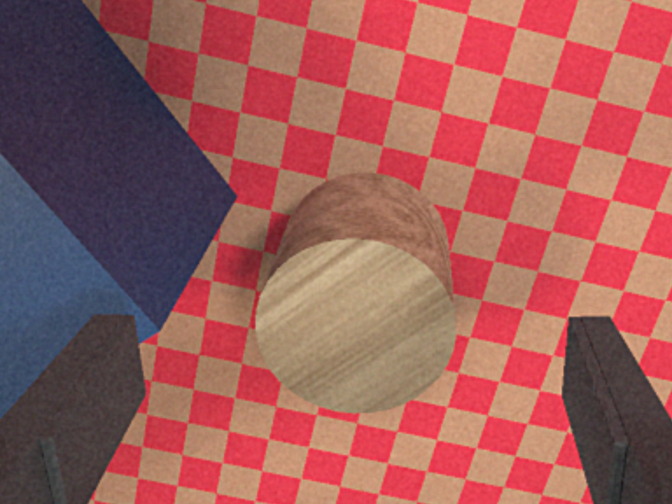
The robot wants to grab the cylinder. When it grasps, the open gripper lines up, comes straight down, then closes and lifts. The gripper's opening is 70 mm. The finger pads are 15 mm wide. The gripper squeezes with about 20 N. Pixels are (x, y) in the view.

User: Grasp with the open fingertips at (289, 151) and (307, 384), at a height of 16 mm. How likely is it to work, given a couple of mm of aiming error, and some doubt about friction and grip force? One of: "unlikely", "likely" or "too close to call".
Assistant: too close to call
